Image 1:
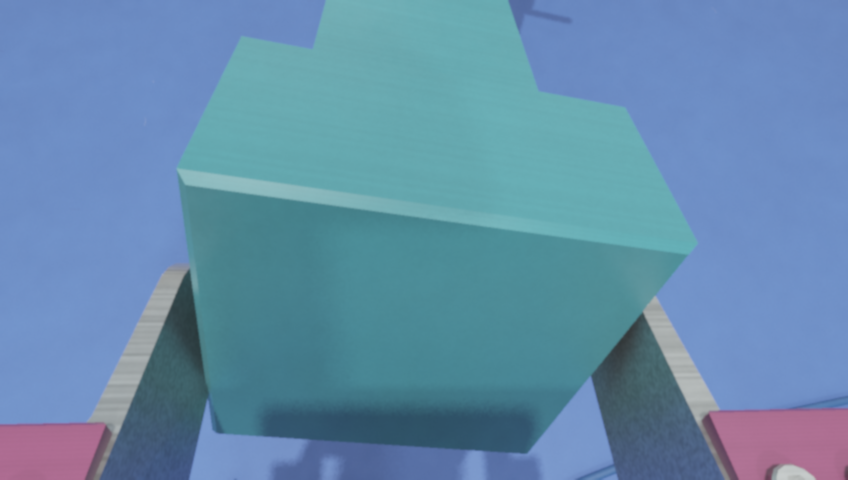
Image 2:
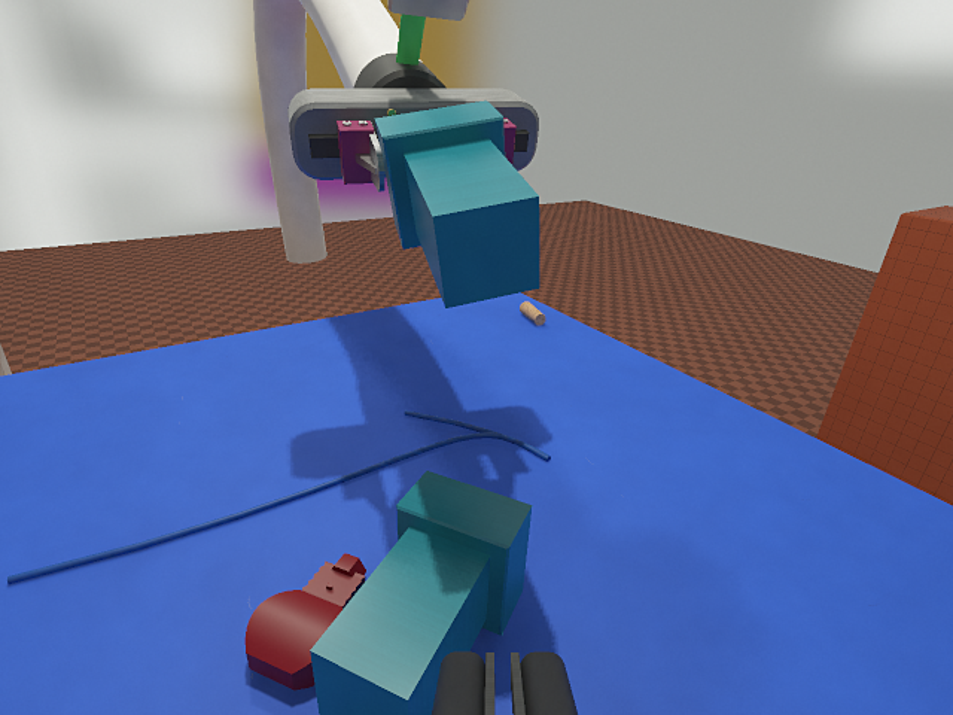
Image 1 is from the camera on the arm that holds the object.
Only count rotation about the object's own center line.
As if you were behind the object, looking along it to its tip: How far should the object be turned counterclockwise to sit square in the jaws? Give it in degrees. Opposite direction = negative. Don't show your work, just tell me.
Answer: 8.4
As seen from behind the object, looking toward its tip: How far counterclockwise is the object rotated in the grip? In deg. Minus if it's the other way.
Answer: -8.4
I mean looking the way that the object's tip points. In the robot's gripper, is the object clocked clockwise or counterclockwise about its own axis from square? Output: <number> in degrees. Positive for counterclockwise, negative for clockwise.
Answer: -8.4
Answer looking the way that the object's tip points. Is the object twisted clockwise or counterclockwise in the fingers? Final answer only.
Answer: clockwise
